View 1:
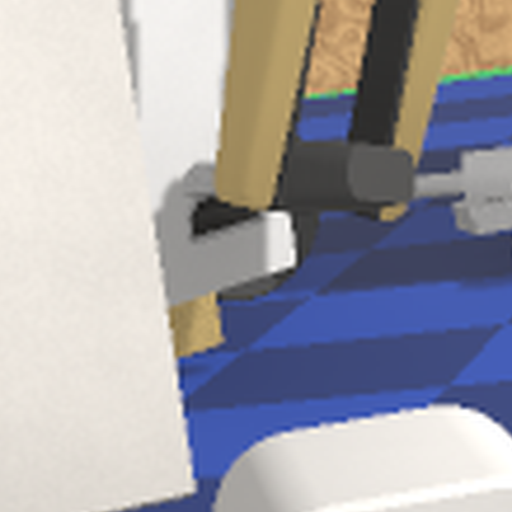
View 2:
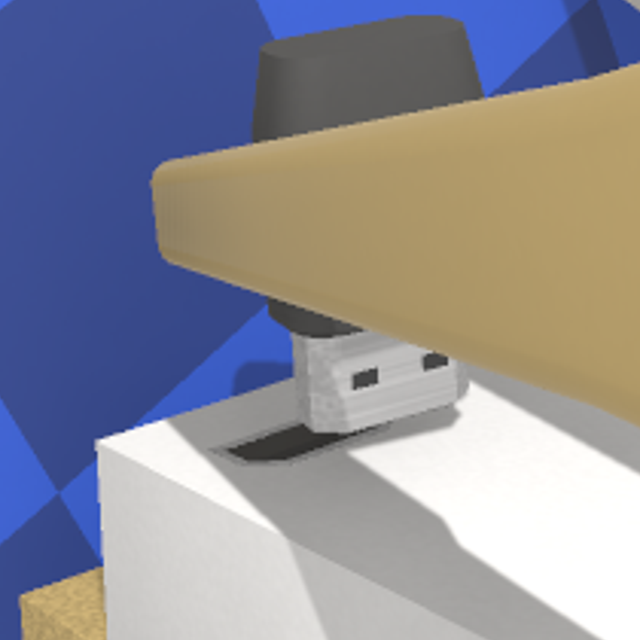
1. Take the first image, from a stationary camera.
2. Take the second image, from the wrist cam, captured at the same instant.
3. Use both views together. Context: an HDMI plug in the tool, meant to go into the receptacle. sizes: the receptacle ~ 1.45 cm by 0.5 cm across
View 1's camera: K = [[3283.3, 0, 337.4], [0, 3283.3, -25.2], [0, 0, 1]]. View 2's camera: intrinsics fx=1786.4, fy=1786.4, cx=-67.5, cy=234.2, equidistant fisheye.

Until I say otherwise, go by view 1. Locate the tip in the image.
(214, 181)
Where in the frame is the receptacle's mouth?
(224, 210)
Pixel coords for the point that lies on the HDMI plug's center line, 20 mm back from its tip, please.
(324, 176)
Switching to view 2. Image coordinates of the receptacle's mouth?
(312, 435)
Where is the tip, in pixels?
(389, 410)
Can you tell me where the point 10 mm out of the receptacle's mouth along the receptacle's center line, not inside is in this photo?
(310, 317)
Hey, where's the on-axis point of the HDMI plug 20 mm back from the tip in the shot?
(373, 166)
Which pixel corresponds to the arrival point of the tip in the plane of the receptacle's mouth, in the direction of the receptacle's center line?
(389, 440)
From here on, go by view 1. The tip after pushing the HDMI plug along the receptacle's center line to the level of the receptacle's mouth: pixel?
(201, 181)
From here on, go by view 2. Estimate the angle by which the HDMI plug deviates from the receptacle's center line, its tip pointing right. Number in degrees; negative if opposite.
3
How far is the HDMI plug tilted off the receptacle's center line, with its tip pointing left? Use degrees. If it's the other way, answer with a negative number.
-3
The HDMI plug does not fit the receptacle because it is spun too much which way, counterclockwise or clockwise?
clockwise
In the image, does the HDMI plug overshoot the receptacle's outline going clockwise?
Yes.
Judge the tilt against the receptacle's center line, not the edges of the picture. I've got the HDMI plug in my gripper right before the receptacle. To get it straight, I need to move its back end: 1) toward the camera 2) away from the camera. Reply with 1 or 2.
2
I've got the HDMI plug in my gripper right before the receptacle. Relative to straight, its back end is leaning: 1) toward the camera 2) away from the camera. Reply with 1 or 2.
1
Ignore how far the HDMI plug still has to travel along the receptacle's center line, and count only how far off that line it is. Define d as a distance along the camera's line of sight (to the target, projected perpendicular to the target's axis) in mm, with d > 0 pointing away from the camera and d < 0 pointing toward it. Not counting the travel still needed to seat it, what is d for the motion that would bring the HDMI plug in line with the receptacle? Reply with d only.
1.2
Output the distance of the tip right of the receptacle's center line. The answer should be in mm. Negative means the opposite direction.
6.2
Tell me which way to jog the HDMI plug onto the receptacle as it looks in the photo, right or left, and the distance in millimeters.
Left, 6.2 millimeters
